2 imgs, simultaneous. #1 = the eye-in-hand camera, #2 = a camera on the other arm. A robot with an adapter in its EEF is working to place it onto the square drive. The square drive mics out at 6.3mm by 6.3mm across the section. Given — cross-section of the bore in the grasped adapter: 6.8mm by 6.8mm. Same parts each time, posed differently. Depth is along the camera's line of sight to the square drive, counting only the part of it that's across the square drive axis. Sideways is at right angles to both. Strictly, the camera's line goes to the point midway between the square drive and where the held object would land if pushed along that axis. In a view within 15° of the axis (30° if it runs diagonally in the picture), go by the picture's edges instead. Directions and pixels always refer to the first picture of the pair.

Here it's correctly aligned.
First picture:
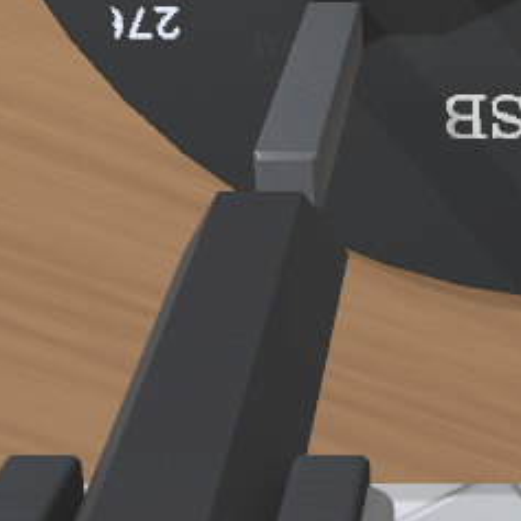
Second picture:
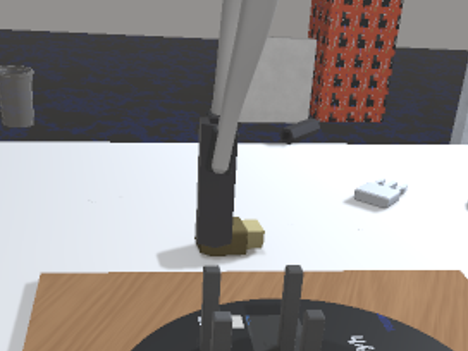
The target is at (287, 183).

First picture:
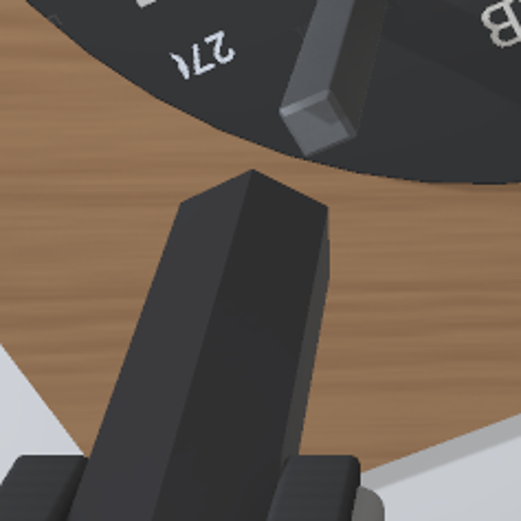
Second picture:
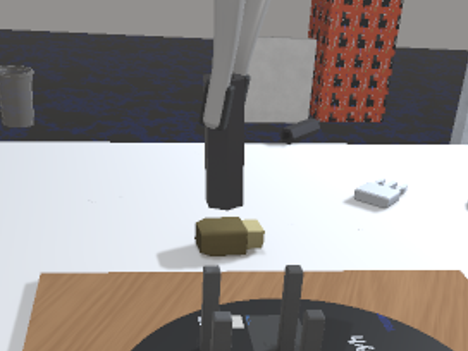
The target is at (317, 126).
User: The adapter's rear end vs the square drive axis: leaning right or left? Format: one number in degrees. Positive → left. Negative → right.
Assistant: -2
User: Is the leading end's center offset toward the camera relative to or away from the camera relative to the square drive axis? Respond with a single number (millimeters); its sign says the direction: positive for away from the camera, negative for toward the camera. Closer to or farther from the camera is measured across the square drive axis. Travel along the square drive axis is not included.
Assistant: -2.4
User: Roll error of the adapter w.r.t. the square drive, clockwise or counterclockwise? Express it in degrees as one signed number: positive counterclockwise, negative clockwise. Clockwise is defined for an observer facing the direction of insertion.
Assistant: +2
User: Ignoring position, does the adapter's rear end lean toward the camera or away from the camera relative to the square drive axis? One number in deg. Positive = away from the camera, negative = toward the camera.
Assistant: +2
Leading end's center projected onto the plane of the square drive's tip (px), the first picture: (301, 100)

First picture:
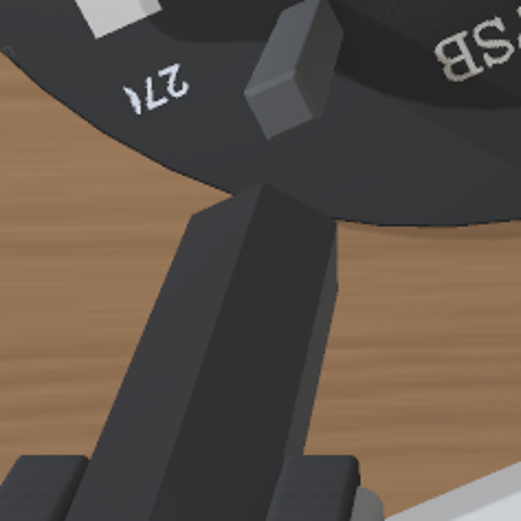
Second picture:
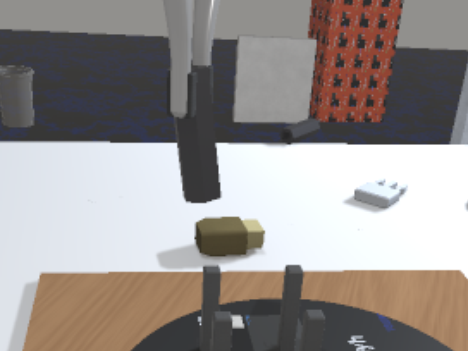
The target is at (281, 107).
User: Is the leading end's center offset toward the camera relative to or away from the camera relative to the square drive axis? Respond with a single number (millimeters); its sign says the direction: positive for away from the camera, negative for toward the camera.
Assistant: +3.7
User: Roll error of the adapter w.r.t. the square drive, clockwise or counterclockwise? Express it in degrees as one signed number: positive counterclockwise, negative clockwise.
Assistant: +4
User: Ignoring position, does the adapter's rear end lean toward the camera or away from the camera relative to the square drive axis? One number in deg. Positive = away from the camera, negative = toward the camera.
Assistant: +10
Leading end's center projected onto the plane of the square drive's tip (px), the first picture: (298, 146)

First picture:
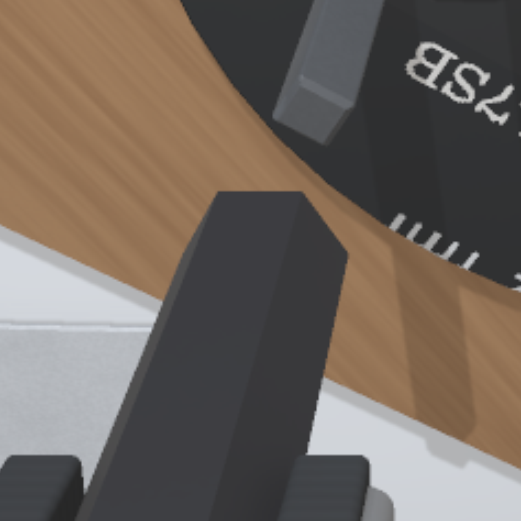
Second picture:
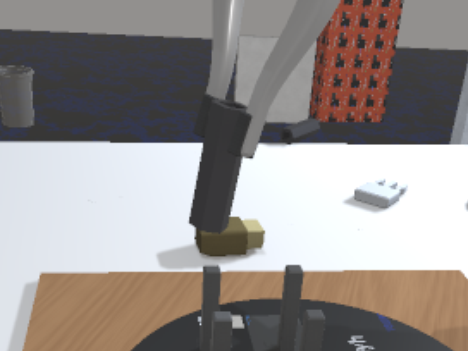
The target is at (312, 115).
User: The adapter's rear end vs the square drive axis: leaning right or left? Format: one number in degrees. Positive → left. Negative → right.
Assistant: 0
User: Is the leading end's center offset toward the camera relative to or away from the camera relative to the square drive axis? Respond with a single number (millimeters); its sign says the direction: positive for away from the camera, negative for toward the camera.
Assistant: +2.3
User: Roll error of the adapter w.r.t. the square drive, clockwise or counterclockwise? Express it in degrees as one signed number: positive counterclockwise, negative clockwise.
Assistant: +32
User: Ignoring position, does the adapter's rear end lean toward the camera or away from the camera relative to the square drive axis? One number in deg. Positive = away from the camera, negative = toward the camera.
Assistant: -9
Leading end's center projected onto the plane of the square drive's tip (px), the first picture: (305, 132)

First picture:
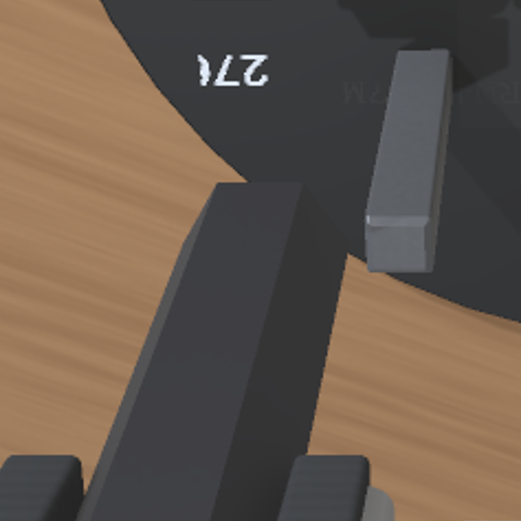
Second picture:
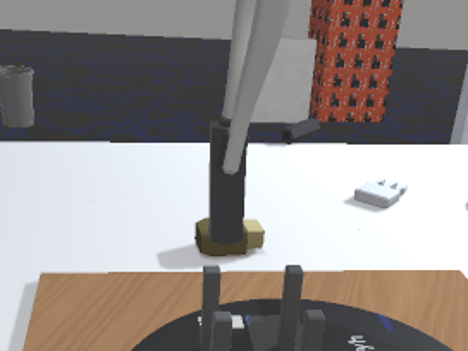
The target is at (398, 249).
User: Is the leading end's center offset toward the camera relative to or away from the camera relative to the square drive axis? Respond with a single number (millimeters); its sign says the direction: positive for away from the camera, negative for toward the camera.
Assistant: -3.3
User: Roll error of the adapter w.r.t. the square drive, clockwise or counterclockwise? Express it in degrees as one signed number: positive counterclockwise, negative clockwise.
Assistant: 0
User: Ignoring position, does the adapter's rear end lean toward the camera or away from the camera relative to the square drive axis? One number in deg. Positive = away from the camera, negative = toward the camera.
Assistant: +2
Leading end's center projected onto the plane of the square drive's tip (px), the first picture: (281, 194)

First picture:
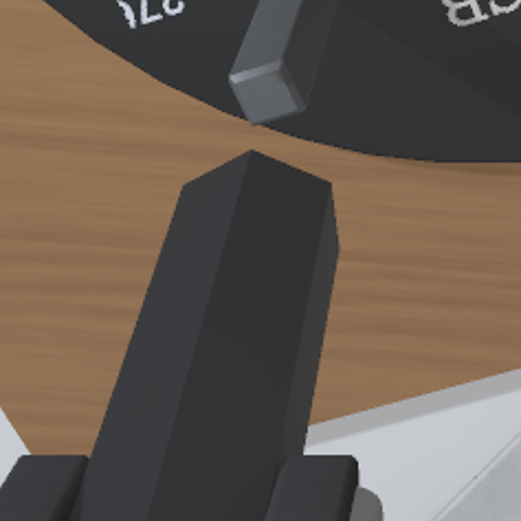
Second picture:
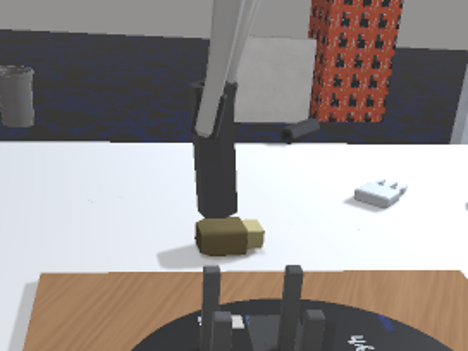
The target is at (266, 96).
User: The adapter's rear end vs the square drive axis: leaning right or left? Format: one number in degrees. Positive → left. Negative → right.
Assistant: -2
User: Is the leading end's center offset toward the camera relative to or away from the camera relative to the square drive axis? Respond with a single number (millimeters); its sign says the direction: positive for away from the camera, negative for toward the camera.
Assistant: -3.2
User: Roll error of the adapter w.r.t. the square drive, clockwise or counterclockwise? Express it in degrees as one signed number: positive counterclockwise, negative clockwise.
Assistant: +13
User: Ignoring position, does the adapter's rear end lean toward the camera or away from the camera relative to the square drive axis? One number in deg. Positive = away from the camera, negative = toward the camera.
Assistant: +5
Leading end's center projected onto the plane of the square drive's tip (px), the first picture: (304, 80)
